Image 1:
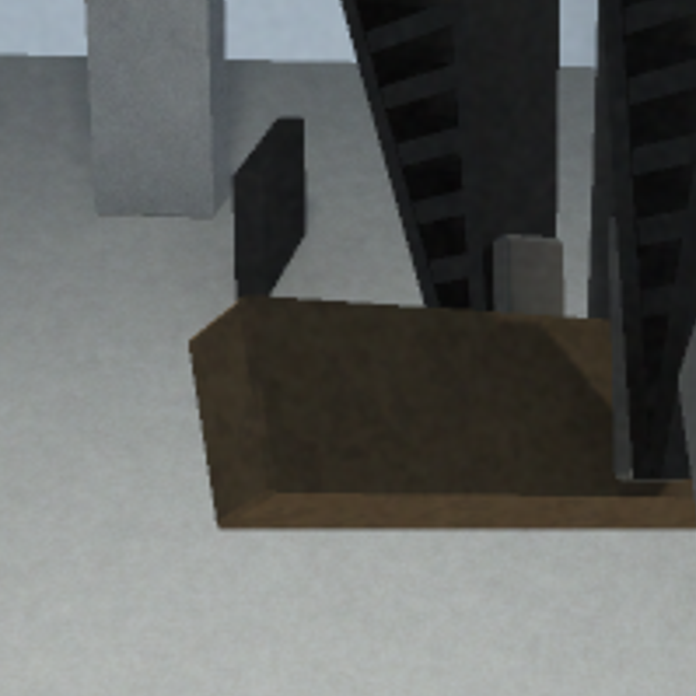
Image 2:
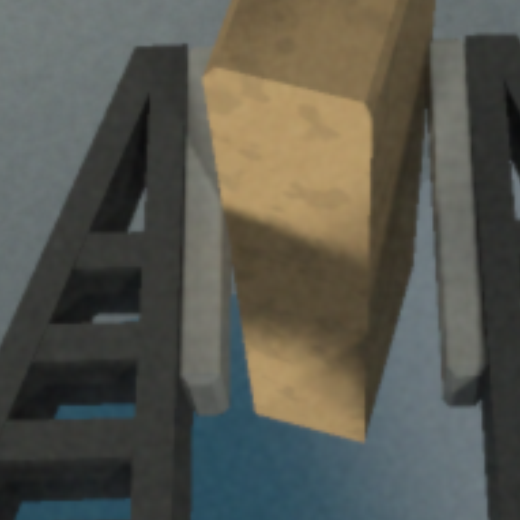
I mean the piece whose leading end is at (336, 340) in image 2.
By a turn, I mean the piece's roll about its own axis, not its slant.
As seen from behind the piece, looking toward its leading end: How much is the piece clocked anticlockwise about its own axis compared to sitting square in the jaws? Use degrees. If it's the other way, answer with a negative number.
-17
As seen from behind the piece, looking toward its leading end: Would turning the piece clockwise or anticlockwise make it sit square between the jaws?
Anticlockwise
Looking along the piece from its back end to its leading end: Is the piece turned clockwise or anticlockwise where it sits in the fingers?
Clockwise
